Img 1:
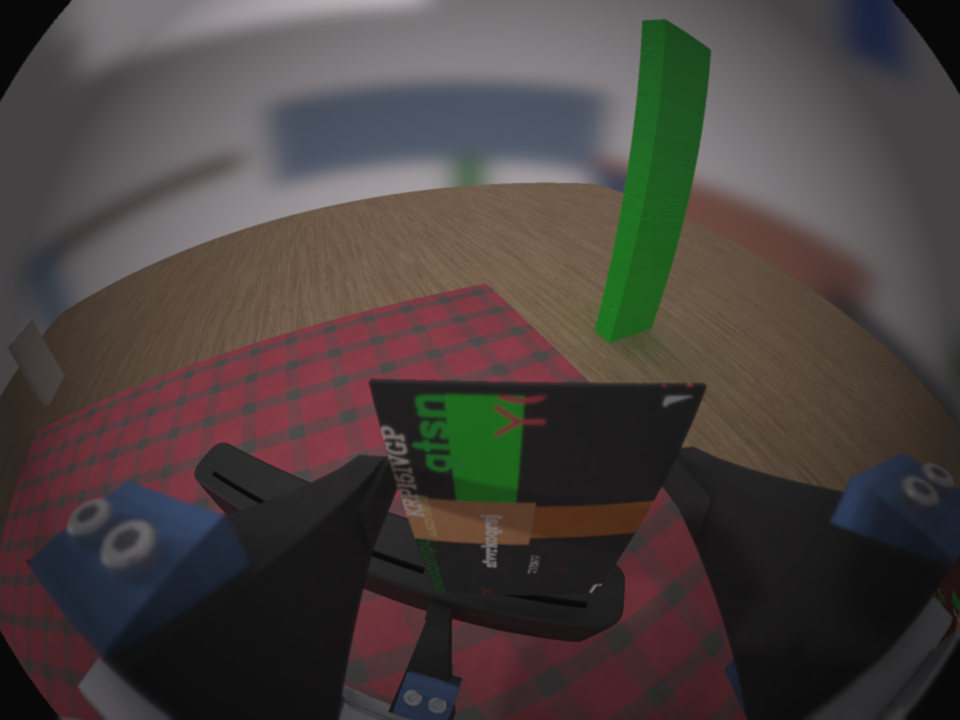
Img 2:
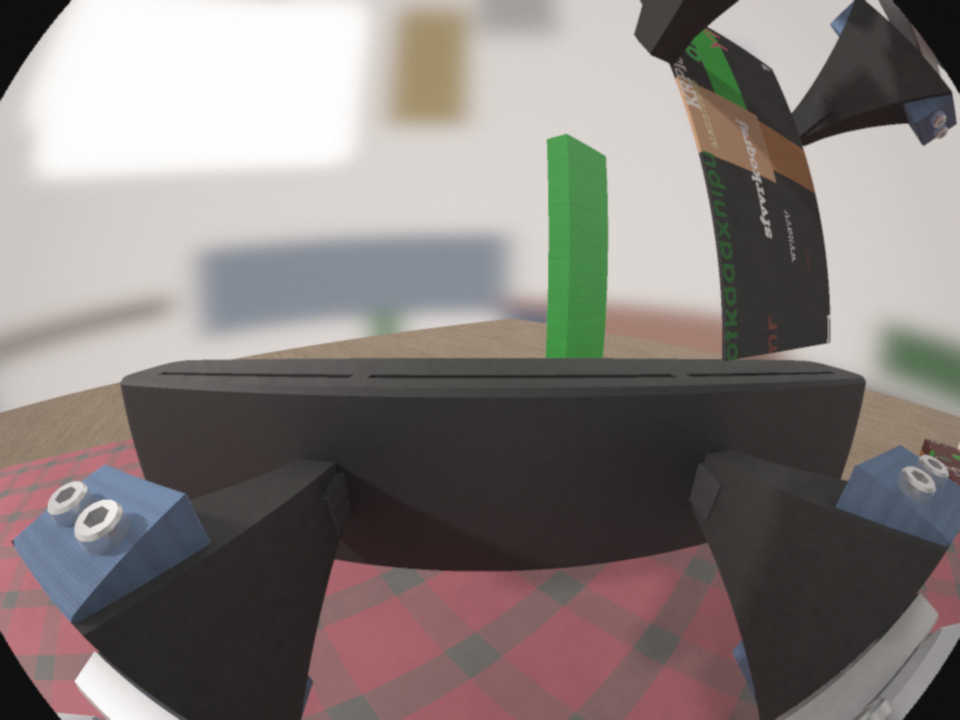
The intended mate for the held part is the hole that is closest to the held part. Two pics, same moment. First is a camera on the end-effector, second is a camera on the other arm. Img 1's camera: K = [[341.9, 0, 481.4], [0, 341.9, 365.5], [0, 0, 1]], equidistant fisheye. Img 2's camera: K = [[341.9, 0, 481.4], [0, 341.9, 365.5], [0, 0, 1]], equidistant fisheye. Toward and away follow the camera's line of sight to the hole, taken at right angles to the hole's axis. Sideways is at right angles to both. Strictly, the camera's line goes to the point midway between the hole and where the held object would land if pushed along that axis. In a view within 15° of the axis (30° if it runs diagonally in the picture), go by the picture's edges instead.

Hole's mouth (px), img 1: (510, 592)
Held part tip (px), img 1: (516, 594)
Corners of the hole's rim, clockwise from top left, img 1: (434, 570), (587, 601), (587, 608), (432, 576)
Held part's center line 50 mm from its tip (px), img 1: (529, 518)
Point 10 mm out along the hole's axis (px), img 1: (513, 585)
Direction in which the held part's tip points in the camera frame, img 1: [0.02, 0.85, 0.53]
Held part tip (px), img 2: (790, 349)
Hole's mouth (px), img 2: (777, 373)
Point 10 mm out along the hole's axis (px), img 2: (782, 330)
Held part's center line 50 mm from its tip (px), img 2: (761, 139)
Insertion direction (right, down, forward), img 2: [0.00, 0.98, 0.20]
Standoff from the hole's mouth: 0.0059 m
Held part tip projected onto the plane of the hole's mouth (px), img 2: (787, 375)
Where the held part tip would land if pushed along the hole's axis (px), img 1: (514, 598)

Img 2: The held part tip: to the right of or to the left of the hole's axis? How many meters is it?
Right, 0.0024 m

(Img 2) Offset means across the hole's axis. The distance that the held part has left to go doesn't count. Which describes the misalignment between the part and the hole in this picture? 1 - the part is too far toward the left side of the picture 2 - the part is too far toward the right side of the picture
2

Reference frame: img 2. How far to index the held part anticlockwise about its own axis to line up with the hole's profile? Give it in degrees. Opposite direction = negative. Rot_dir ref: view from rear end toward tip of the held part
-11

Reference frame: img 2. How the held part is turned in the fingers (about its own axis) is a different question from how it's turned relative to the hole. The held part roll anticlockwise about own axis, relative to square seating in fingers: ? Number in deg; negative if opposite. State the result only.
-3

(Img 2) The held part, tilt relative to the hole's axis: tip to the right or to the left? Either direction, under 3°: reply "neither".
Right

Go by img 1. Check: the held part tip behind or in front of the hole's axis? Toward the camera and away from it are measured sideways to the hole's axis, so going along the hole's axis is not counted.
In front

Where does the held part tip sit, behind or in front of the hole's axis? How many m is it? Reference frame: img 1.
In front, 0.0013 m

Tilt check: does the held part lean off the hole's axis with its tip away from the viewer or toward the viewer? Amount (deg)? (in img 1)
Toward, 3°

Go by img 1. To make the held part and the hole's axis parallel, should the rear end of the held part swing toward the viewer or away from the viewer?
Toward
